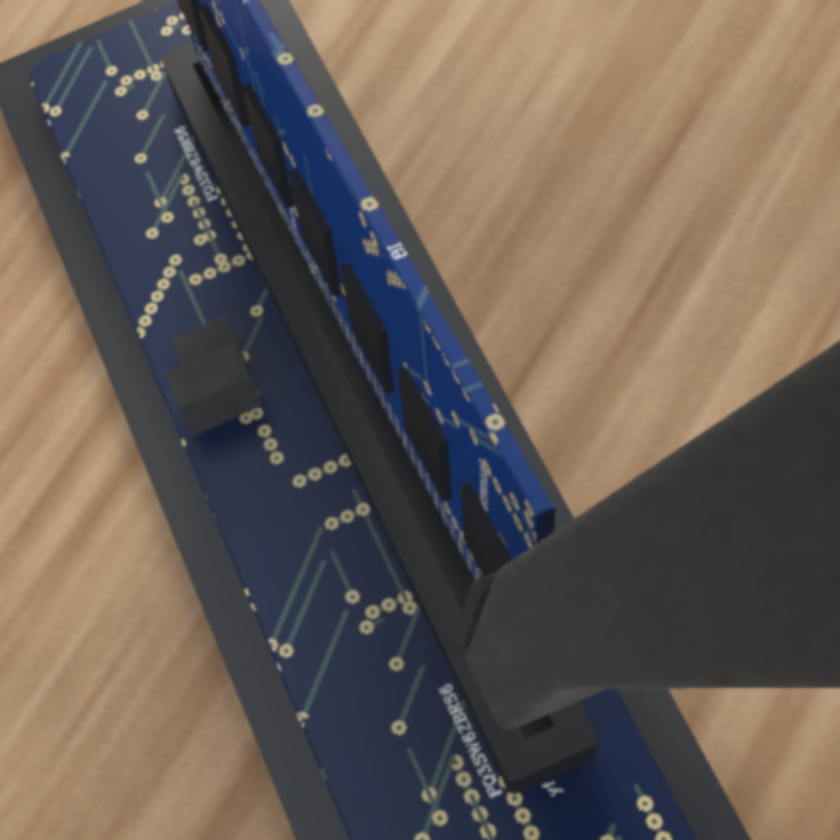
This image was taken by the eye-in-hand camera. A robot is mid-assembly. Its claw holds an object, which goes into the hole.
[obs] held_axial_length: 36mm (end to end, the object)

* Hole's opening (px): (350, 353)
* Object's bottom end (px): (344, 319)
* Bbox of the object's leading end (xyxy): [201, 60, 533, 662]
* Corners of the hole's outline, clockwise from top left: (194, 69), (217, 59), (550, 717), (521, 730)
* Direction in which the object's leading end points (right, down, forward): [0.12, 0.47, 0.87]
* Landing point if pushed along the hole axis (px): (349, 340)

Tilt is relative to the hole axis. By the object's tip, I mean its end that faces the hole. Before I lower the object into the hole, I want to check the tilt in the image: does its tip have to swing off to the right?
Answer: Yes

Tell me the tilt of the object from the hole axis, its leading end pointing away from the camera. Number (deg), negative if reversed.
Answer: -5

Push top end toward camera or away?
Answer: toward

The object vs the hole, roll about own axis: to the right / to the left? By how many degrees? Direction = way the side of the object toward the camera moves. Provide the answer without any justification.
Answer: 0°

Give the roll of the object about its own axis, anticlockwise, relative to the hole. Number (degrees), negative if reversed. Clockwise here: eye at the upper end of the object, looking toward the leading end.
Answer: 0

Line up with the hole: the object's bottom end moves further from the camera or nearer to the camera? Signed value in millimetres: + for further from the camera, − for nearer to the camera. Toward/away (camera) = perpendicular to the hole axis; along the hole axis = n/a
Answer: -1.8

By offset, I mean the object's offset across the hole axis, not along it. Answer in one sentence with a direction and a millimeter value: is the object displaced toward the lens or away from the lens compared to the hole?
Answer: It is displaced 1.8 mm away from the lens.
